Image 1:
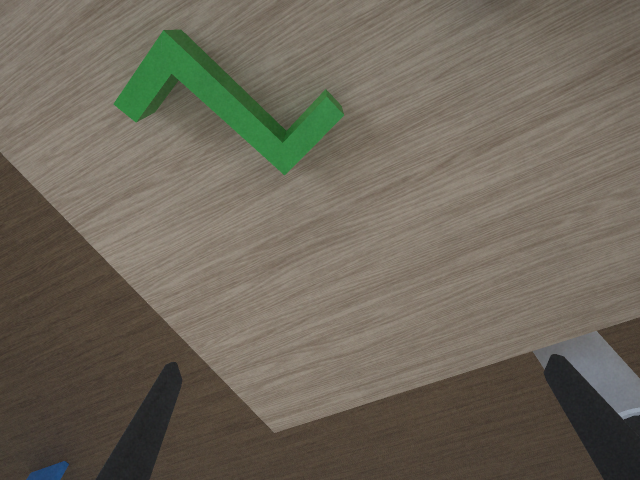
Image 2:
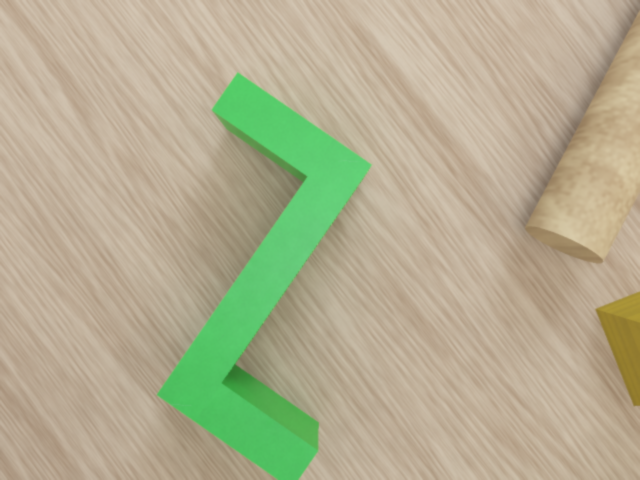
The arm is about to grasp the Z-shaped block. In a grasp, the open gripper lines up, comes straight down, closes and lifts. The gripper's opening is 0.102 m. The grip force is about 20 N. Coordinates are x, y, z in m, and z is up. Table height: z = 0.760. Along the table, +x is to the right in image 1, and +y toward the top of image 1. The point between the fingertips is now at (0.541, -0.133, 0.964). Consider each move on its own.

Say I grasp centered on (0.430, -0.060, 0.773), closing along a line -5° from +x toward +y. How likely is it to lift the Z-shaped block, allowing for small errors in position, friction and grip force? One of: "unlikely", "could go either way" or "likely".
unlikely

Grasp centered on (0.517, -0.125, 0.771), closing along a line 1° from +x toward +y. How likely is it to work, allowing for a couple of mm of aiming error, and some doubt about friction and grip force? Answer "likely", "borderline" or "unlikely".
unlikely

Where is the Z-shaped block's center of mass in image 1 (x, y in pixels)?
(234, 105)
